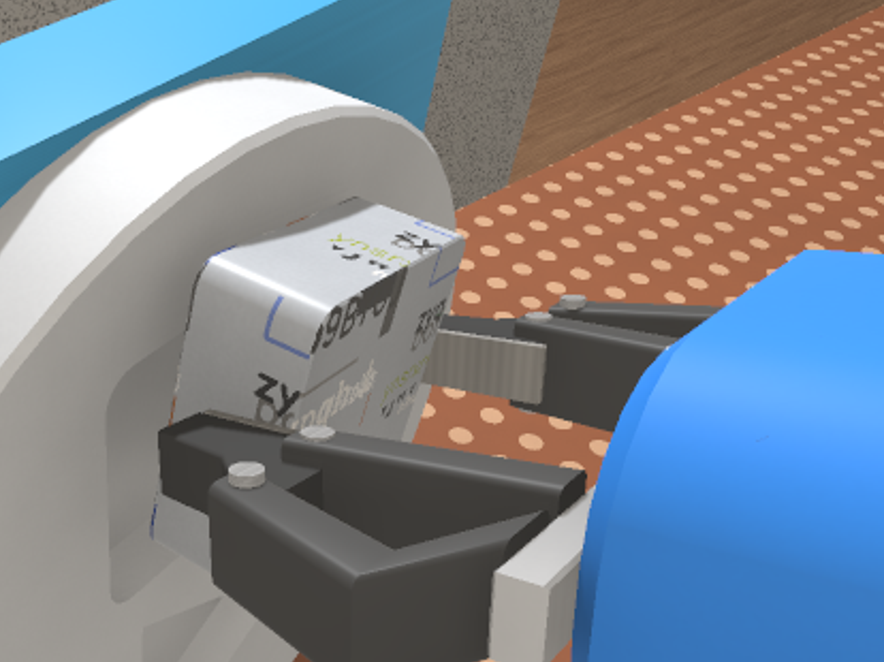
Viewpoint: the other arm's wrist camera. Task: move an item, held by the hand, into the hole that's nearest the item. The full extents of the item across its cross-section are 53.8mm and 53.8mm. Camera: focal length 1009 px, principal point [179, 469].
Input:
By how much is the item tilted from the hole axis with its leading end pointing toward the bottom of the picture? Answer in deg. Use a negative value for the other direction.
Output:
+2.9

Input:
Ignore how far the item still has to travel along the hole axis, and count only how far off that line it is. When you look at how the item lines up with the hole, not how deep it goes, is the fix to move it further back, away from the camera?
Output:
Yes

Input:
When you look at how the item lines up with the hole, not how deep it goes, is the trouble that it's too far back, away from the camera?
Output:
No

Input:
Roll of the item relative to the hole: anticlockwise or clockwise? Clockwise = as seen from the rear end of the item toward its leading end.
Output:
Clockwise

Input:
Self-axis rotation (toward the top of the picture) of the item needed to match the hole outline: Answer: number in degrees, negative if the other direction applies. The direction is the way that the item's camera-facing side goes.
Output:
-12.8

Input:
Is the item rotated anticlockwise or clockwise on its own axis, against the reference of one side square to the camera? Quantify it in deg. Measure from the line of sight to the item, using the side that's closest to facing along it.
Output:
29.9° anticlockwise

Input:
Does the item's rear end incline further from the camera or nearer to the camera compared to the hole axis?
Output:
Further

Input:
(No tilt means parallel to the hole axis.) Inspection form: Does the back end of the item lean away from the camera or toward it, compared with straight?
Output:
The back end leans 2.1° away from the camera.

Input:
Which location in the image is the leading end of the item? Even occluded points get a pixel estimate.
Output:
[257, 365]

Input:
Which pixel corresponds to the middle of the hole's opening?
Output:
[213, 430]

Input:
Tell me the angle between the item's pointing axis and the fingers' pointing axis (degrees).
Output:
17.9

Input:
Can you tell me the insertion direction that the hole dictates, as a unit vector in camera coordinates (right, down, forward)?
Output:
[-0.76, -0.48, 0.44]

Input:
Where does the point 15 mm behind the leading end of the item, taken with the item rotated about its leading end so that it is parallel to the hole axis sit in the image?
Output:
[327, 403]

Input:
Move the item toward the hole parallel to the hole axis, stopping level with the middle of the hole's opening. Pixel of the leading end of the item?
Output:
[235, 353]
